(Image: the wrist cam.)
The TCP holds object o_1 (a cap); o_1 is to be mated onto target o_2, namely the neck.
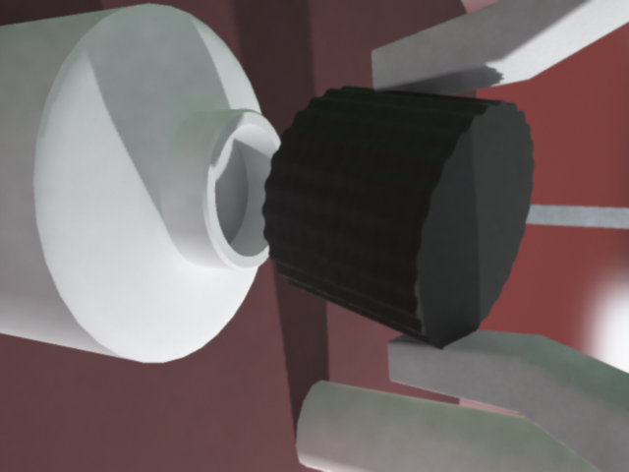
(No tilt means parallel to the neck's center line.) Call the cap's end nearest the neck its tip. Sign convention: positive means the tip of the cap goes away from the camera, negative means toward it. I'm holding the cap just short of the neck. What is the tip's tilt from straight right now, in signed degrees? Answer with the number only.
16
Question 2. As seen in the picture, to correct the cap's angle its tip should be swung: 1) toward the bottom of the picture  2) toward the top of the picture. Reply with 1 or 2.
1
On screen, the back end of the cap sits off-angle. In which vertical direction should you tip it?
Up
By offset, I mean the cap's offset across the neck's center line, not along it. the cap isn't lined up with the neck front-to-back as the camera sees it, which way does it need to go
back, away from the camera
